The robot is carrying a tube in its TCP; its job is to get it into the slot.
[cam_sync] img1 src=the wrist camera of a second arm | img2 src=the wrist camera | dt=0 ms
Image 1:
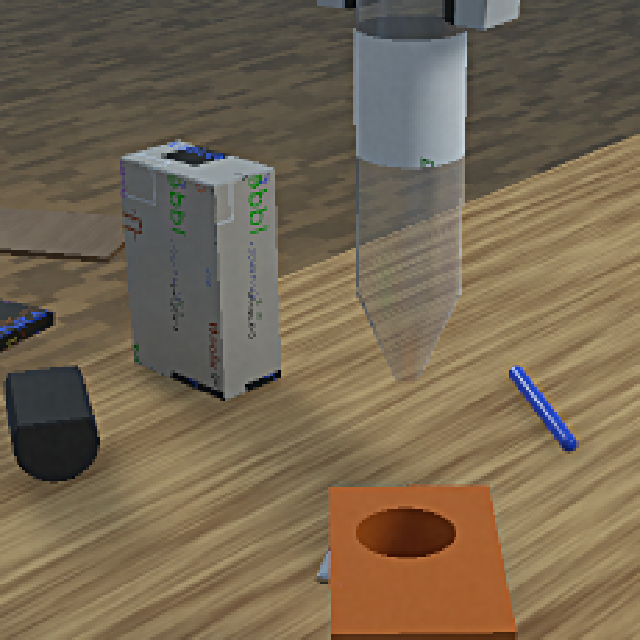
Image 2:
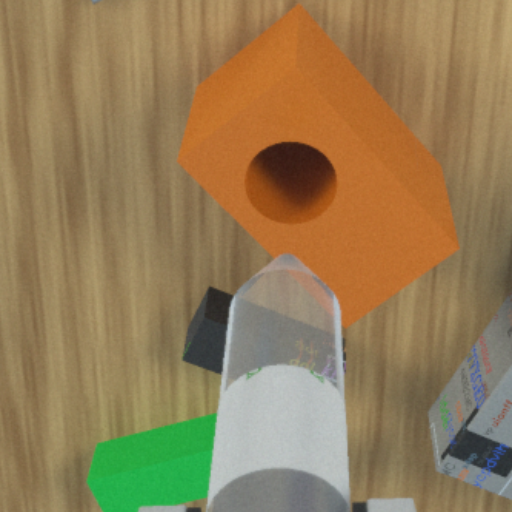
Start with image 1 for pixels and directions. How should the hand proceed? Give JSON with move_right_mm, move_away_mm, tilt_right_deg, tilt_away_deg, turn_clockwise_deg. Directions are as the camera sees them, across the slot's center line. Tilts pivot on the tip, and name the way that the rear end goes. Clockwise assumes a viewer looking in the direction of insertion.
{"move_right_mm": -0.1, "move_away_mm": -0.1, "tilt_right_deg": 0, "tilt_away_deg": 0, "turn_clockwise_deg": 0}
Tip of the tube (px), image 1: (407, 377)
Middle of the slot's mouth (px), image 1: (405, 532)
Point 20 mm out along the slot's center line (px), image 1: (406, 442)
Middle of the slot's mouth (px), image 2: (291, 183)
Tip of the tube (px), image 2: (286, 264)
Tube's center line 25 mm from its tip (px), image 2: (284, 342)
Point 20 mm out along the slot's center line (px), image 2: (288, 229)
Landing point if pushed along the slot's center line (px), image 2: (291, 183)
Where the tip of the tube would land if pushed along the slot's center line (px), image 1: (406, 532)
